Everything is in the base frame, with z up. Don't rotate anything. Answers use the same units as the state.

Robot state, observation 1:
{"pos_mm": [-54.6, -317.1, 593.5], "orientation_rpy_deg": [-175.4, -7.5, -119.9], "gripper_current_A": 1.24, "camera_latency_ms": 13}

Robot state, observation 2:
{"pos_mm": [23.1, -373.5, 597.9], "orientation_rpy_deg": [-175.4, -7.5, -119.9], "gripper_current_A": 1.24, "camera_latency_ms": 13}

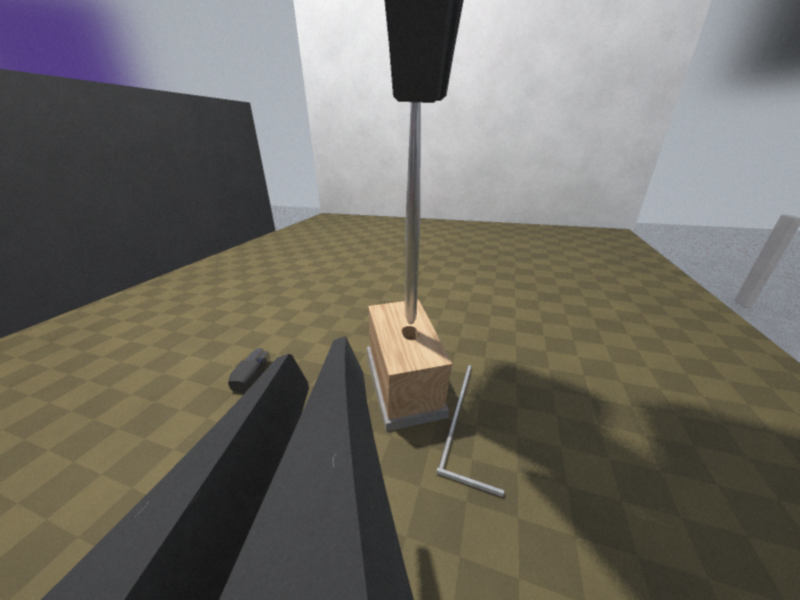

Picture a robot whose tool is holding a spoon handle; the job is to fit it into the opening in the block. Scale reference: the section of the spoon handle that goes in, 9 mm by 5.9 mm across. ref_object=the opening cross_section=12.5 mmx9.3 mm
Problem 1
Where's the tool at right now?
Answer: [23.1, -373.5, 597.9]
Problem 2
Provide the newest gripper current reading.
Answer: 1.24 A
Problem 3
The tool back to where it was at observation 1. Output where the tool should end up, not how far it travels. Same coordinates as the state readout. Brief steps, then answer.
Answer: Now at [23.1, -373.5, 597.9]
Move by [-77.7, 56.4, -4.4]
x: 23.1 - 77.7 = -54.6
y: -373.5 + 56.4 = -317.1
z: 597.9 - 4.4 = 593.5
Answer: [-54.6, -317.1, 593.5]
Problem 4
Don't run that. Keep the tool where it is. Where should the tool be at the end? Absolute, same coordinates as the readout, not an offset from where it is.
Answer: [23.1, -373.5, 597.9]
